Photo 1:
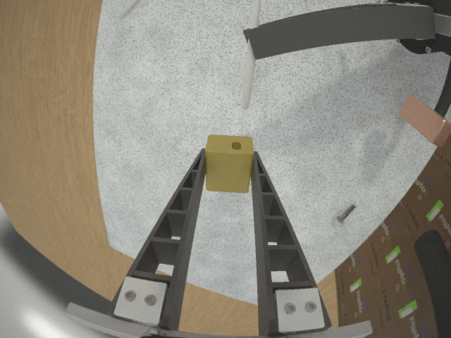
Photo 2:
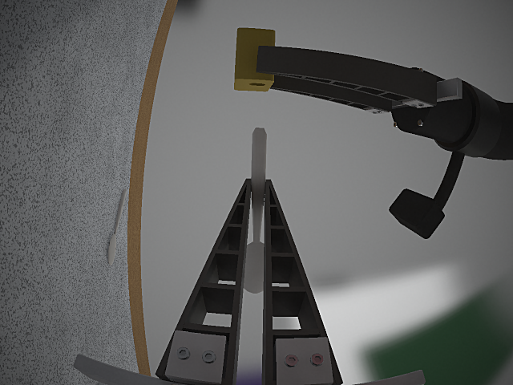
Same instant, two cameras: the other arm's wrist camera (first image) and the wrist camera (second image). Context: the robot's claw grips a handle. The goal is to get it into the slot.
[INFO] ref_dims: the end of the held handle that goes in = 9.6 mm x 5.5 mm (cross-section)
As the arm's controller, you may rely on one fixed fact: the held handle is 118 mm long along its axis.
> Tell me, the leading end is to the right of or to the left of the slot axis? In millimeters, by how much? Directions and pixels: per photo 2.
2.7 mm right
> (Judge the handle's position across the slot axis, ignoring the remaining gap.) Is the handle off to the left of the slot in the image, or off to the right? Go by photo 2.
It's off to the right.
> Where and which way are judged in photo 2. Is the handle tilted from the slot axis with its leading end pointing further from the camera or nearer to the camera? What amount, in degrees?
2° further
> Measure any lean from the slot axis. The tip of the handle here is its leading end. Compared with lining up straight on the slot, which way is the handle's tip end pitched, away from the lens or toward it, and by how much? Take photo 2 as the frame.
Away from the lens, 2°
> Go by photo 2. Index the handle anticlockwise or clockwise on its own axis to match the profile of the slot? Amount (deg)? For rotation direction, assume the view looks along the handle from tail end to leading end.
1° clockwise
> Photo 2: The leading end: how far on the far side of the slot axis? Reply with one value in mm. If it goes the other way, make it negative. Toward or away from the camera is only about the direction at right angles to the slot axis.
-3.0
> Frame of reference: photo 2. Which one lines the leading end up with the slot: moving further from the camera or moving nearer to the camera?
further
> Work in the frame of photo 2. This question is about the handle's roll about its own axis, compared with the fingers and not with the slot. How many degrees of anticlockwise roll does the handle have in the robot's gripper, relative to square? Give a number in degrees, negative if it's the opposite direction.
-5
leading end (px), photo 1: [244, 108]
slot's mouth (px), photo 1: [236, 145]
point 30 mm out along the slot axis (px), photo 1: [239, 106]
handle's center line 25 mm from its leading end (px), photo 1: [249, 70]
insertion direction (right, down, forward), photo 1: [-0.04, 0.80, 0.60]
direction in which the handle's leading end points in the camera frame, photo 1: [-0.08, 0.79, 0.61]
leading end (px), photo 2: [259, 128]
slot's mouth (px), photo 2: [257, 84]
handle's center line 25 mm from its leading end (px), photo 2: [258, 166]
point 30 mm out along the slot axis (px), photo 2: [255, 128]
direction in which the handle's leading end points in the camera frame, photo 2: [0.03, -0.99, -0.15]
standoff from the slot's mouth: 30.0 mm
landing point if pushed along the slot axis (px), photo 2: [261, 83]
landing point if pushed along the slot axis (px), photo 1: [241, 147]
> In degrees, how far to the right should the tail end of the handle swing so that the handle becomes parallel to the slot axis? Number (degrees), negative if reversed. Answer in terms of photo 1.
-2
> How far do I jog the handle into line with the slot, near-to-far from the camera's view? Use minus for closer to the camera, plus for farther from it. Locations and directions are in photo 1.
+2.3 mm
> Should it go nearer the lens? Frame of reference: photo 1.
No
